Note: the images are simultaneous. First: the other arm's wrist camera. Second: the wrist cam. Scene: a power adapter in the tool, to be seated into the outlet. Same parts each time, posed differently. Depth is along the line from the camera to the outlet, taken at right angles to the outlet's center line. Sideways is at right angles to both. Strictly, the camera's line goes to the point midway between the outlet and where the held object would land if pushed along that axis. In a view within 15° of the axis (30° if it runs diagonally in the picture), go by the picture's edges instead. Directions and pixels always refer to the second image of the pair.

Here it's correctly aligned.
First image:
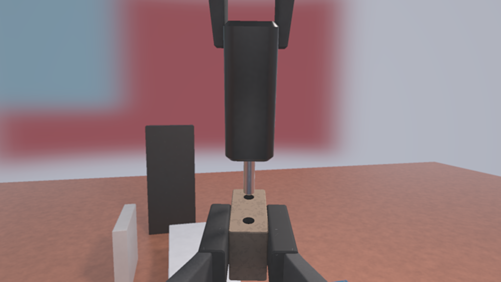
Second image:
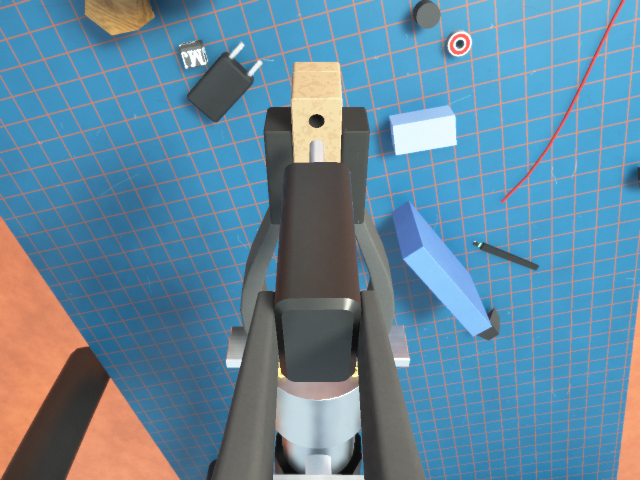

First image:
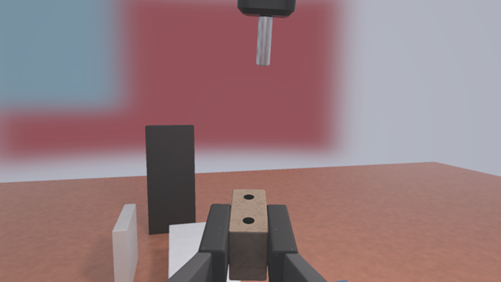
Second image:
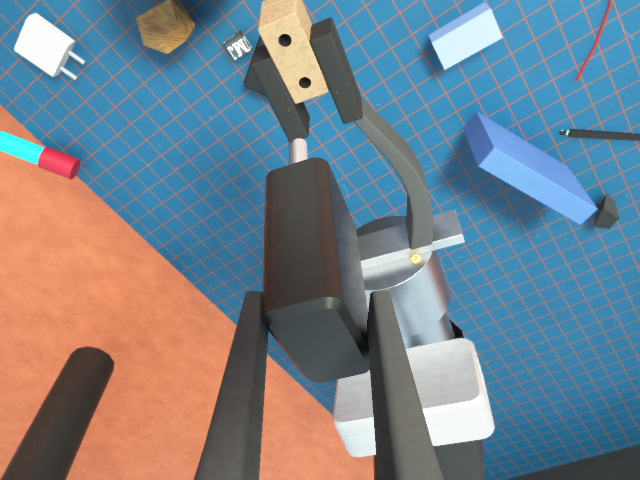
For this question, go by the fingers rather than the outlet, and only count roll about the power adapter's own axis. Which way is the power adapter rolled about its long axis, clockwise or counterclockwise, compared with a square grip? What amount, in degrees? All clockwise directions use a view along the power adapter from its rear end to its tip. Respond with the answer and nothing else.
19° counterclockwise
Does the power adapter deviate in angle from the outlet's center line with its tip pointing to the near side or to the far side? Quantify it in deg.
1° to the far side

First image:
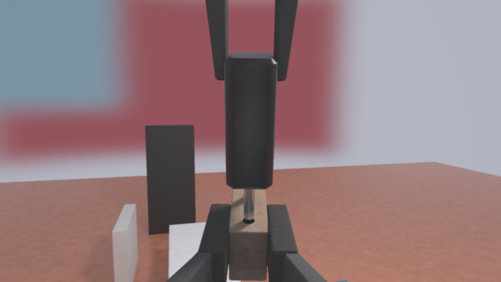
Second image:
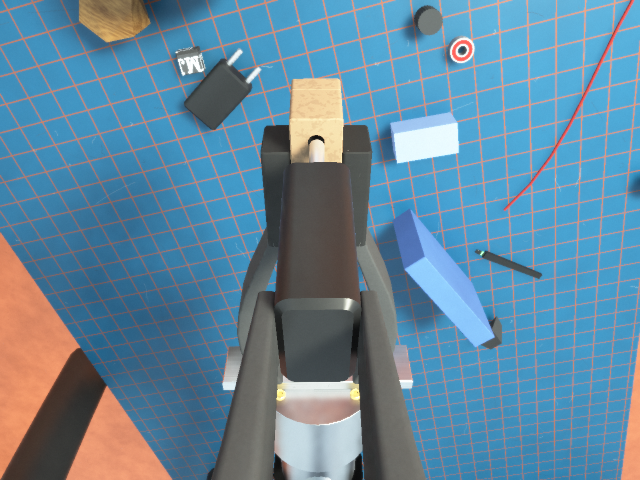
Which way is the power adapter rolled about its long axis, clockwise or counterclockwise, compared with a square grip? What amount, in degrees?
0°
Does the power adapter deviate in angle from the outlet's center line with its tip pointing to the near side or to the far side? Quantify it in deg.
0°

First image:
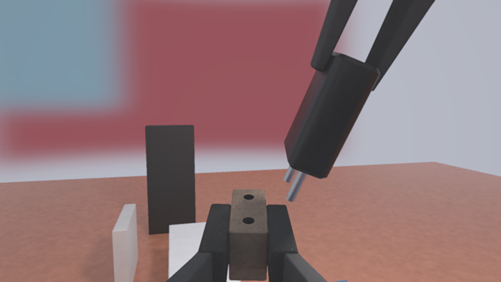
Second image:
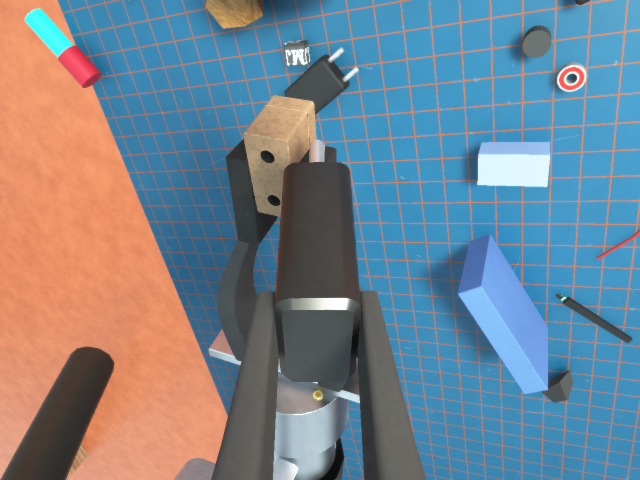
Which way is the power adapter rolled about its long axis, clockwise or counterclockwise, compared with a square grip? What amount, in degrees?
0°
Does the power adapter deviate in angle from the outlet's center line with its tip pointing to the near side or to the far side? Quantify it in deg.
11° to the far side

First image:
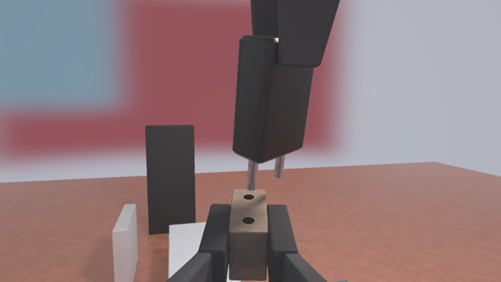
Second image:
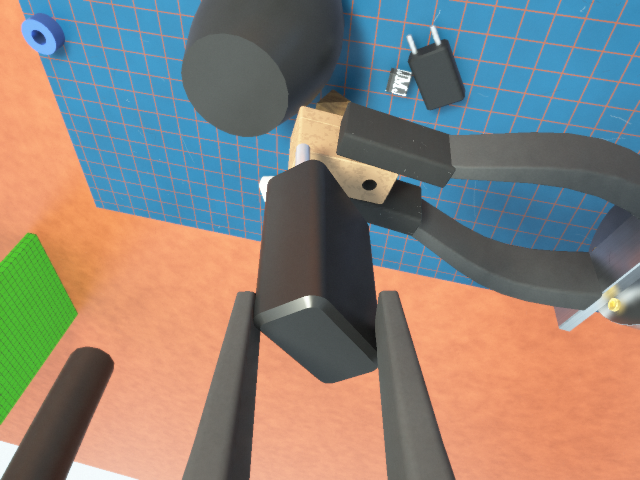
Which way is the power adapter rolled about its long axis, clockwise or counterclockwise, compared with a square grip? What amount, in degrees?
31° counterclockwise
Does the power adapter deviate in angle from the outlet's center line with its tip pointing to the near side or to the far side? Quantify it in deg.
4° to the far side

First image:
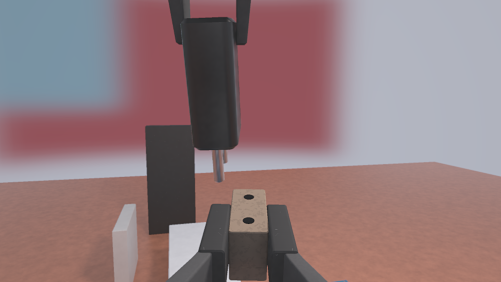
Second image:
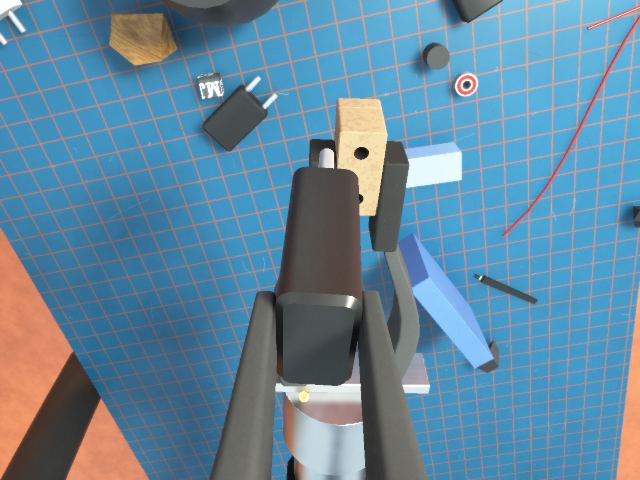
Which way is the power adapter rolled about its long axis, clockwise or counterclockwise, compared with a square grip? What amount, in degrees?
3° clockwise
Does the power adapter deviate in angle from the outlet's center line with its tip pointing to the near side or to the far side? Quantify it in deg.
0°
